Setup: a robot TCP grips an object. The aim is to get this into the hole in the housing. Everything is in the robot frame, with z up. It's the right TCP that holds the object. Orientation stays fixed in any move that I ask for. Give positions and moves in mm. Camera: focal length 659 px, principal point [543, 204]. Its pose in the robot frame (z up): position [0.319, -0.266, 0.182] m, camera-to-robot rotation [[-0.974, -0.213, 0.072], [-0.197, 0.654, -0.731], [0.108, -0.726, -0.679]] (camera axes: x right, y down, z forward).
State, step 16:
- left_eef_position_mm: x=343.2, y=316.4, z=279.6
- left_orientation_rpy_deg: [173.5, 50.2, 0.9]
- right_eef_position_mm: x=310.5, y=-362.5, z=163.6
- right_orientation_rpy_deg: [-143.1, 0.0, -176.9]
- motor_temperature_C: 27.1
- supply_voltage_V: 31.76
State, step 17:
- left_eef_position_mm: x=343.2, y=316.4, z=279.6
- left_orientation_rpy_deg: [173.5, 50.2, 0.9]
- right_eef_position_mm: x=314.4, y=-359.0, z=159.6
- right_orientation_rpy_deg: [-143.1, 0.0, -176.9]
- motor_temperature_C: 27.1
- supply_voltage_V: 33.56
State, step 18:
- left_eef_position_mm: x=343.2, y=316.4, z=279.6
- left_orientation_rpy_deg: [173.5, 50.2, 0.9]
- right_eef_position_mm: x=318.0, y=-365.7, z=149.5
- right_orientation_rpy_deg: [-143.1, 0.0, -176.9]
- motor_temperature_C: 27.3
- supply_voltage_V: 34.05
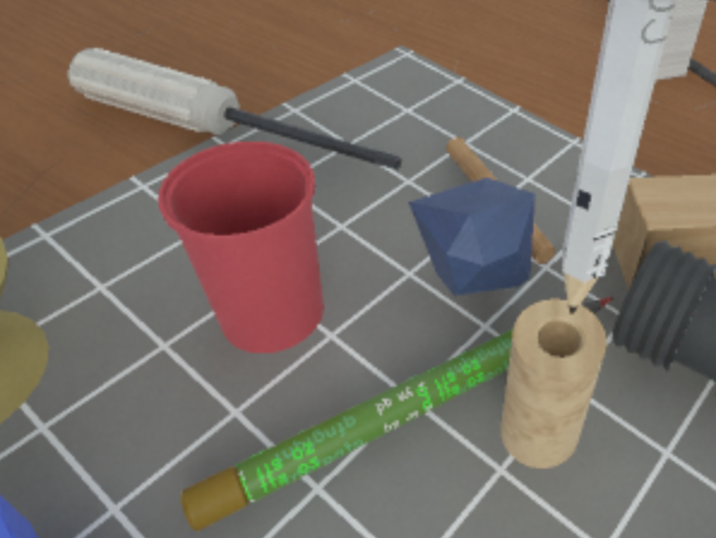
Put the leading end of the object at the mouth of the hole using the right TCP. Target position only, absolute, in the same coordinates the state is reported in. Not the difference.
x=319.6, y=-366.0, z=138.9
